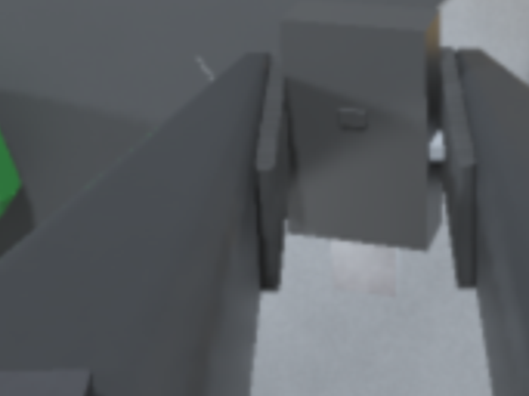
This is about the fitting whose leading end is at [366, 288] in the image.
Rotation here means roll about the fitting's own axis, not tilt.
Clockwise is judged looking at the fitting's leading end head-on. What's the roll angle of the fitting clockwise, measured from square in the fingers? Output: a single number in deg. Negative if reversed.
-17
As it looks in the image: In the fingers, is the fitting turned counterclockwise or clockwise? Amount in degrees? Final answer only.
17 degrees clockwise
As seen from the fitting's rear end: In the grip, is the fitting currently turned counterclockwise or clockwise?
Clockwise
